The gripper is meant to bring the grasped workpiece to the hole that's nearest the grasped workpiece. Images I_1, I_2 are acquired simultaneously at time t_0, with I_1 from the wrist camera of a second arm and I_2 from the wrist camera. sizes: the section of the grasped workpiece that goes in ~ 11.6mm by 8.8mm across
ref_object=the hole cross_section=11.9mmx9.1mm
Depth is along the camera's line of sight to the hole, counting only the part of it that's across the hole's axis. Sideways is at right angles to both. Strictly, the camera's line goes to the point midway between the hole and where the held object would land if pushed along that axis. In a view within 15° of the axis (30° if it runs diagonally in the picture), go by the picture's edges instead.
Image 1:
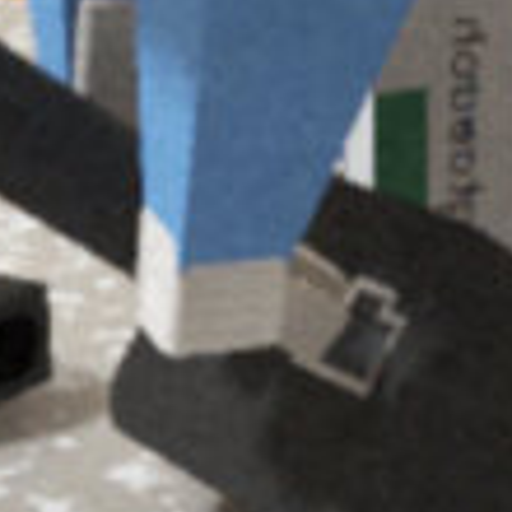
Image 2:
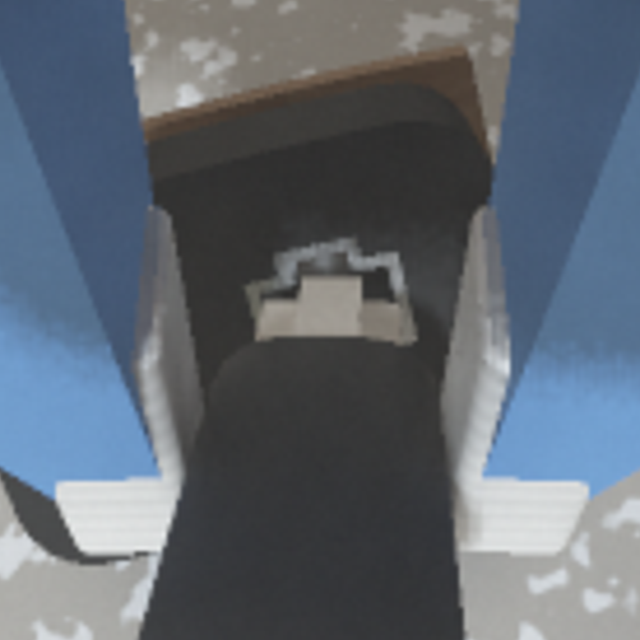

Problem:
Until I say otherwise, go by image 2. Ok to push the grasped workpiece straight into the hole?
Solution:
Not yet. Twist the grasped workpiece 13.7° anticlockwise, as seen from its back end. Then guide it straight in.
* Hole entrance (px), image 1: (348, 339)
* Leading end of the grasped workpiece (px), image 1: (311, 317)
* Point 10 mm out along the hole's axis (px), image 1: (283, 300)
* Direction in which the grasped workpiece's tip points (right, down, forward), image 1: [0.69, 0.42, 0.59]
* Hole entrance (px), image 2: (331, 312)
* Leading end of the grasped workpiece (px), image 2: (332, 335)
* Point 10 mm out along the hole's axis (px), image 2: (332, 353)
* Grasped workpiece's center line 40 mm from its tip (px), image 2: (309, 581)
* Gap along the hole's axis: 5.8 mm
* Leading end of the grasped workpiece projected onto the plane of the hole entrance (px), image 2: (332, 312)
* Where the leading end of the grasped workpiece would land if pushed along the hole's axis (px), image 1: (347, 339)

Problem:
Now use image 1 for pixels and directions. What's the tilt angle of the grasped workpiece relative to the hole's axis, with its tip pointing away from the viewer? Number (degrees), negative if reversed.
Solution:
-1.7
